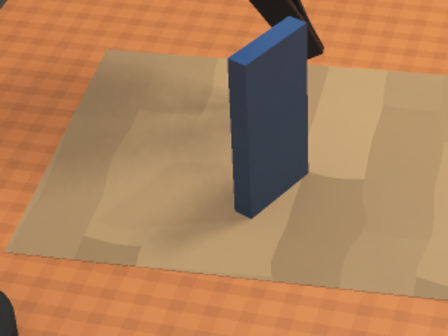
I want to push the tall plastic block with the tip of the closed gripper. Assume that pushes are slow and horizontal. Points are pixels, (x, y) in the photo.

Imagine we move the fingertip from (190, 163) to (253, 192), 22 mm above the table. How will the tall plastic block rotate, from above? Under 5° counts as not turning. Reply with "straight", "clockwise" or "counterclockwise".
counterclockwise
